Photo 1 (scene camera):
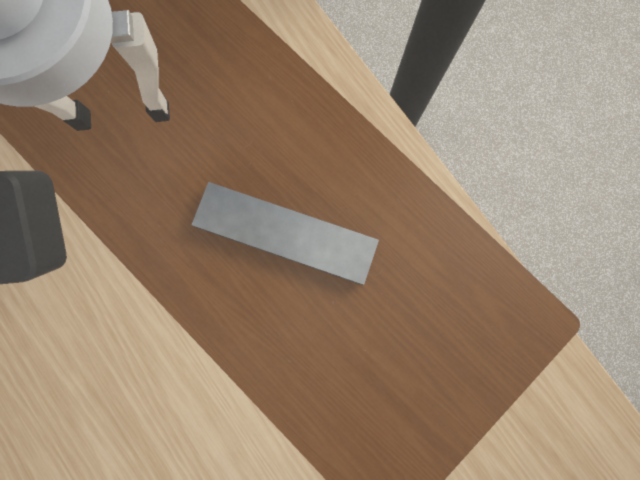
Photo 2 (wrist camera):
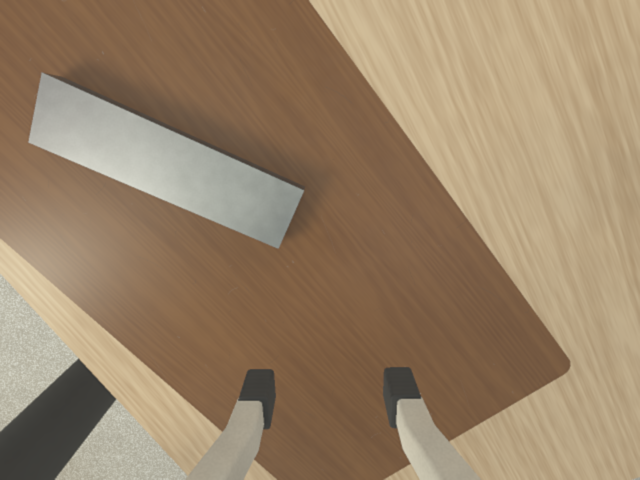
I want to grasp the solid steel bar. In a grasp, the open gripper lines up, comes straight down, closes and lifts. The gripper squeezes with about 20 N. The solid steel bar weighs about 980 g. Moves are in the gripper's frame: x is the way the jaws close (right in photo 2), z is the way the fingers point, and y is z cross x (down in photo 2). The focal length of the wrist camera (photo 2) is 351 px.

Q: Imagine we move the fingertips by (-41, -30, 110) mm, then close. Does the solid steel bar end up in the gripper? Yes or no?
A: No
